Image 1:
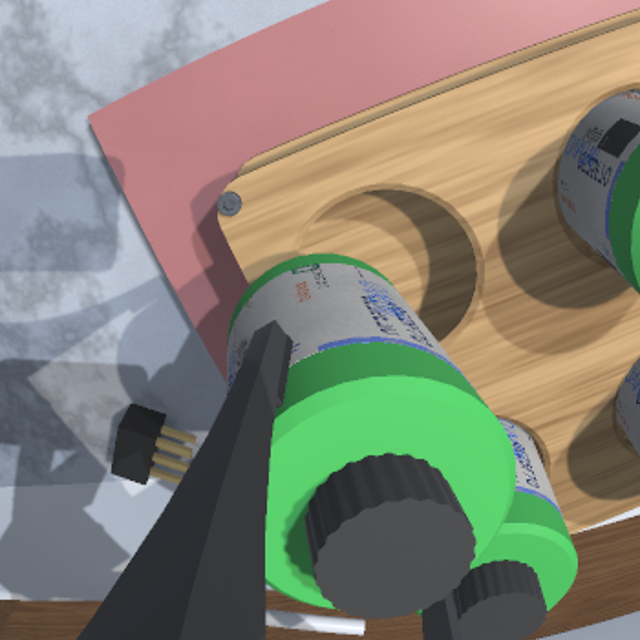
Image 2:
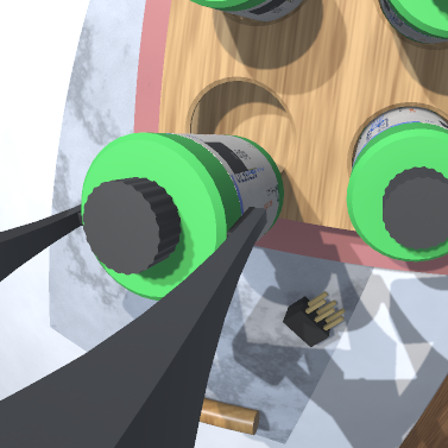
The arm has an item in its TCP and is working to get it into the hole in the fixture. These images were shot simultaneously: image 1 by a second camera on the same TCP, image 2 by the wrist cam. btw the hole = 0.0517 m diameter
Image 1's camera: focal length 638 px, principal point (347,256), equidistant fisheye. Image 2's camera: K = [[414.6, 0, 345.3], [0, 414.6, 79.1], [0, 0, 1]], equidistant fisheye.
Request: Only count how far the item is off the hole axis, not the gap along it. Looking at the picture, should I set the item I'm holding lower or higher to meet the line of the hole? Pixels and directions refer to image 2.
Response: higher
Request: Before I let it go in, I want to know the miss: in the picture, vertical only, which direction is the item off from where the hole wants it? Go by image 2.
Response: Down
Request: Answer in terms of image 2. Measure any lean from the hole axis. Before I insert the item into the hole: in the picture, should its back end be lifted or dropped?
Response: Dropped
